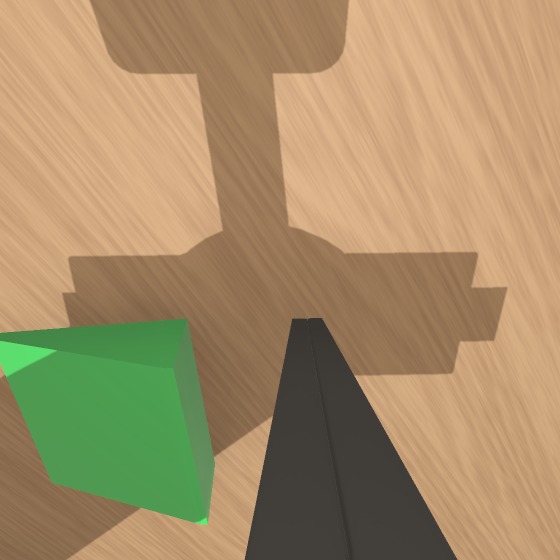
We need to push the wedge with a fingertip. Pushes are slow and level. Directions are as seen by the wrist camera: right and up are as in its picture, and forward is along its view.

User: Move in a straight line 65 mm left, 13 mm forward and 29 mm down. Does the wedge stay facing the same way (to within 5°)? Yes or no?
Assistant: No

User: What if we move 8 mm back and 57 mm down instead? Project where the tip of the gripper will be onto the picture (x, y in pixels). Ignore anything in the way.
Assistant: [308, 558]

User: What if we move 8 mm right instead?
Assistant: [335, 332]

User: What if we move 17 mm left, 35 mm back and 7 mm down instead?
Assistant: [227, 387]

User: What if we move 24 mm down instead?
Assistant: [306, 422]

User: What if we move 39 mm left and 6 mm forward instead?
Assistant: [168, 331]
